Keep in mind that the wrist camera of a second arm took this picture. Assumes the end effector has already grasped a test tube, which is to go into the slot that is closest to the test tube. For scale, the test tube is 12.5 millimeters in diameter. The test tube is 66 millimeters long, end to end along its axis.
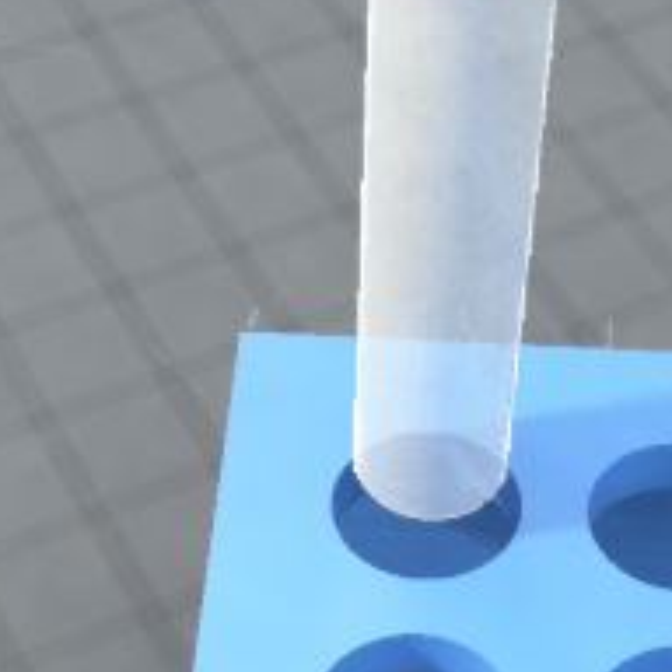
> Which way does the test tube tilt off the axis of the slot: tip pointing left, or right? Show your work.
Tip at (429, 471)
30 mm back along its center line: (451, 164)
If it were straight, that would be at (433, 194)
The difference has a component of 17.3 px right
At about 14.09 px/mm, that's 17.3 / 14.09 = 1.2 mm
Its upper end leans asin(1.2 / 30) = 2° that way, so its tip points left
Answer: Left

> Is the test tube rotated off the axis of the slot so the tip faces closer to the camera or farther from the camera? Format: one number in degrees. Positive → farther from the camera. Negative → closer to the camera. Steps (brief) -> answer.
Tip at (429, 471)
30 mm back along its center line: (451, 164)
If it were straight, that would be at (433, 194)
The difference has a component of 32.6 px farther from the camera
At about 9.64 px/mm, that's 32.6 / 9.64 = 3.4 mm
Its upper end leans asin(3.4 / 30) = 7° that way, so its tip points closer to the camera
Answer: -7

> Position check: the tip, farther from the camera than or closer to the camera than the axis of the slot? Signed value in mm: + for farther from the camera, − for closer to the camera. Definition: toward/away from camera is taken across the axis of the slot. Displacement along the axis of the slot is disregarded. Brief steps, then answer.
Tip at (429, 471), slot at (426, 504)
Gap along the axis ≈ 2.3 mm
Pushed straight in, it lands at (429, 489)
Its miss has a component of 14.2 px farther from the camera
Scale that way ≈ 9.29 px/mm
Offset = 14.2 / 9.29 = 1.5 mm
Answer: 1.5
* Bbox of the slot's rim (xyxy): [330, 432, 521, 579]
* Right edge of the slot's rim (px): (522, 505)
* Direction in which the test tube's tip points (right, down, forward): [-0.08, 0.66, 0.75]
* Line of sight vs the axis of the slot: 39 deg
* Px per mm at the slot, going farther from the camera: 9.3
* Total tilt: 7 deg
